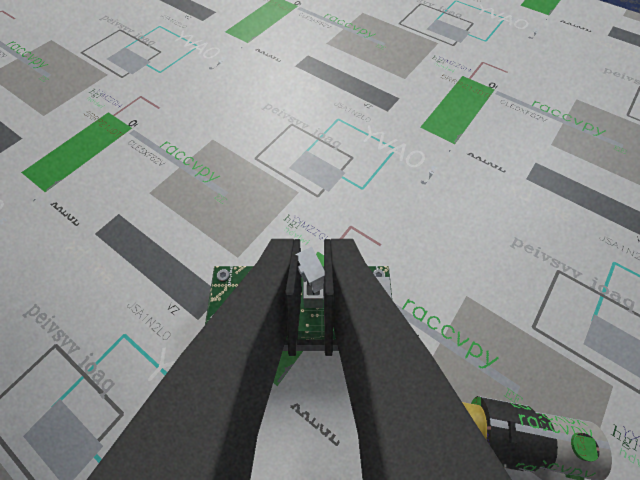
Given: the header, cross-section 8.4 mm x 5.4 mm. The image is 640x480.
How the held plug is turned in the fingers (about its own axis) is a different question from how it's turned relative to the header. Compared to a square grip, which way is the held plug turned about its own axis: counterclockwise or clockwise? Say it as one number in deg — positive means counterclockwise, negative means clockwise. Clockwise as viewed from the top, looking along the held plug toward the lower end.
26

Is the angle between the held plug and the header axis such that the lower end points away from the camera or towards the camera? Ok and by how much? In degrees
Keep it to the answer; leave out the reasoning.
away, 11 degrees

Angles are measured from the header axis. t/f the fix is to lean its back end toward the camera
false

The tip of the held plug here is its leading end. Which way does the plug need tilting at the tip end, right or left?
Left

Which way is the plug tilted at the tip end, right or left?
Right

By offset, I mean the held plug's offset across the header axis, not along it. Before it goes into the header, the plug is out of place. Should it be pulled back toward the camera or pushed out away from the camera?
Pushed out

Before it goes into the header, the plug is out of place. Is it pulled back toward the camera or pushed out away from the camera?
Pulled back

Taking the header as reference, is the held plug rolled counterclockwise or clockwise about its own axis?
counterclockwise
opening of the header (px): [313, 285]
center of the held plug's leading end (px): [315, 280]
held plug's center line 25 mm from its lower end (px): [311, 267]
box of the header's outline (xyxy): [306, 275, 320, 295]
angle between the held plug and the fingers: 41 degrees
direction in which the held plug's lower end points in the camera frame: [0.03, 0.28, 0.96]
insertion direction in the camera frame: [0.00, 0.47, 0.88]
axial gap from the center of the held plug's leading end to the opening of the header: 9.1 mm
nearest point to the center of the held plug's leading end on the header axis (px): [313, 276]
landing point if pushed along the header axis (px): [315, 289]
